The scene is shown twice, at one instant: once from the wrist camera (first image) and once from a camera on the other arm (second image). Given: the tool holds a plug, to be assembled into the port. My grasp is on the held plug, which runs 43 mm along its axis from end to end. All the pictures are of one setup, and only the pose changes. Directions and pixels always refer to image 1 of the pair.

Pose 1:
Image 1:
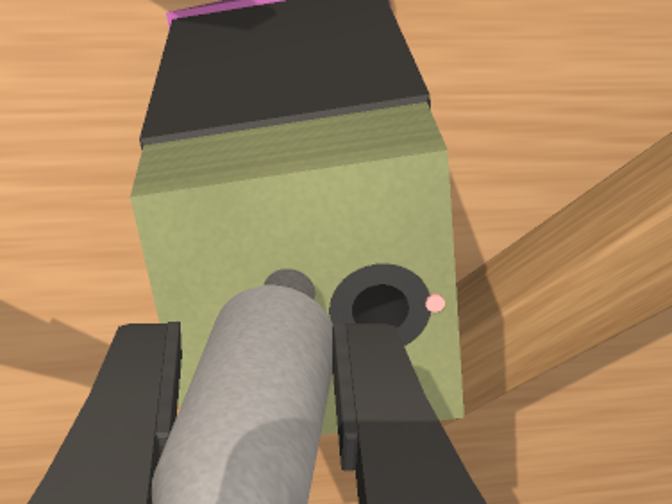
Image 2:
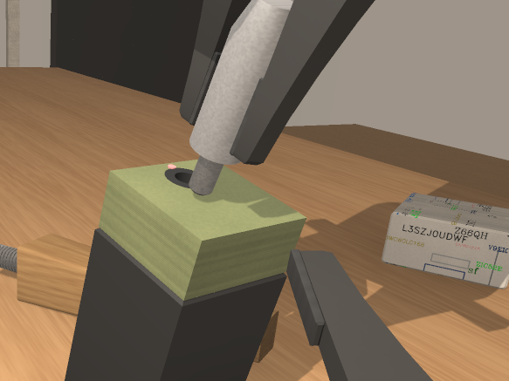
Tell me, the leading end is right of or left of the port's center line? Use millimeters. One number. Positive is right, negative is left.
-9
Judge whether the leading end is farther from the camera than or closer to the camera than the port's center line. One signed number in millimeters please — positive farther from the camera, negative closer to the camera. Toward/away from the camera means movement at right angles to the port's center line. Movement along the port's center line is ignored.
-5
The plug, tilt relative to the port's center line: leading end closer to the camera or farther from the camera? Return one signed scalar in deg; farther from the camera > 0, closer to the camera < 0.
2
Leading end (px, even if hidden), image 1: (289, 288)
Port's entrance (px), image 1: (380, 309)

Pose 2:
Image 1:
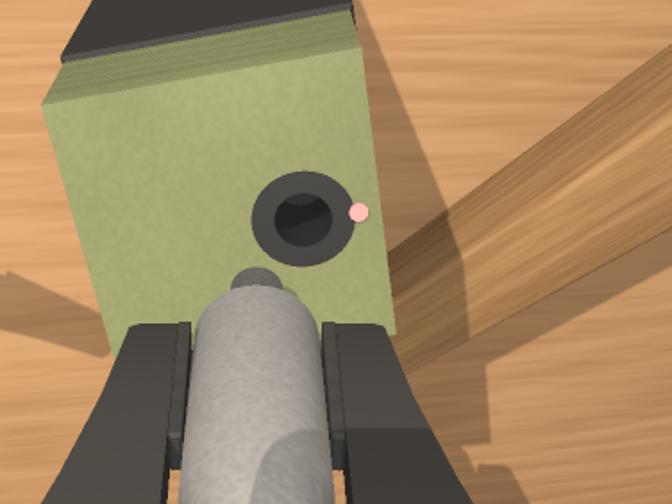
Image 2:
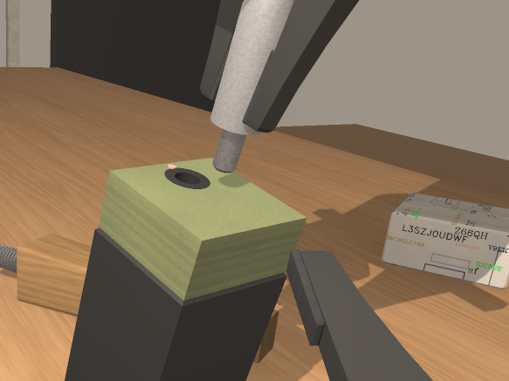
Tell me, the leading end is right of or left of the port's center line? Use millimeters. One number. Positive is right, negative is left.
-5
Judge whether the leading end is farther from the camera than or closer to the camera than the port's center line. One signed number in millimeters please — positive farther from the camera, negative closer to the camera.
5
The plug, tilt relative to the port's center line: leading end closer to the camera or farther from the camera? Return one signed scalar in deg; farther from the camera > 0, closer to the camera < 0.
0
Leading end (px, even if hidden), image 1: (256, 286)
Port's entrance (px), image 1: (303, 220)
